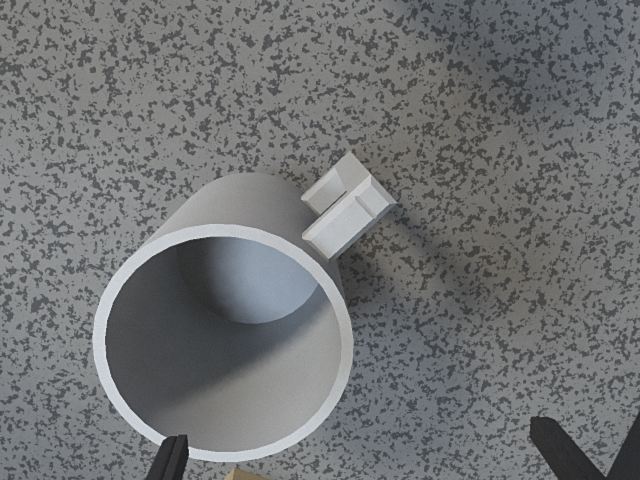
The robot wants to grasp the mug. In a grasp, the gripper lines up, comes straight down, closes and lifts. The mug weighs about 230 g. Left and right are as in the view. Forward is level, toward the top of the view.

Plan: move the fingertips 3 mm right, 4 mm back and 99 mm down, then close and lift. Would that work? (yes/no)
yes

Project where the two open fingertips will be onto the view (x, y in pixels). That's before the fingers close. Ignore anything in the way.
[247, 294] and [432, 286]

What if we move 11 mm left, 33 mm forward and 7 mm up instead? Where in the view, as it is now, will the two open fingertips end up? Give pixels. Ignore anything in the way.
[106, 307] and [501, 289]

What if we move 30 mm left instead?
[37, 449] and [383, 430]
